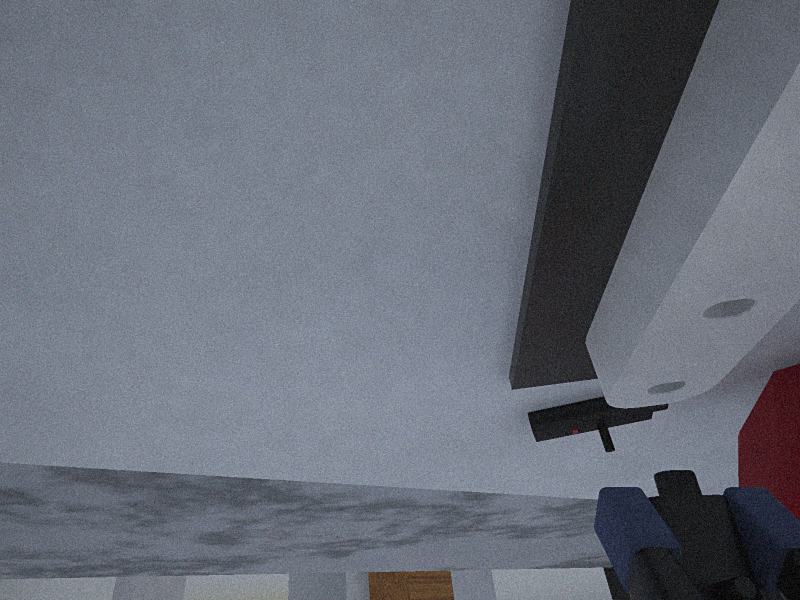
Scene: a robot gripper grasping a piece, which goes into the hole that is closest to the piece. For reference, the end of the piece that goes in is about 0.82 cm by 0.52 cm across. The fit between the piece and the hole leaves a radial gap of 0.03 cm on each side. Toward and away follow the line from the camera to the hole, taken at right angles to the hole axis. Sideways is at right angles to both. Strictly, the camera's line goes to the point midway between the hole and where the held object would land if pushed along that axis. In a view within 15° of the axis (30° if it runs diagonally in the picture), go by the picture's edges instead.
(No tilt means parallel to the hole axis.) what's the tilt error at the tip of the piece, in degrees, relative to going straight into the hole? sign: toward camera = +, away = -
-3°
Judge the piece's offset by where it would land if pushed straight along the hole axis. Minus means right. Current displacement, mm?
5.5 mm
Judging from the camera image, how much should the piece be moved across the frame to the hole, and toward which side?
5.5 mm toward the right
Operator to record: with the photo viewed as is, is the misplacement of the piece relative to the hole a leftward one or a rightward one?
Leftward
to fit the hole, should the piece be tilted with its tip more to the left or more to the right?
left
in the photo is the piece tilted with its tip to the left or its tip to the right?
right
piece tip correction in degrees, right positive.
-4
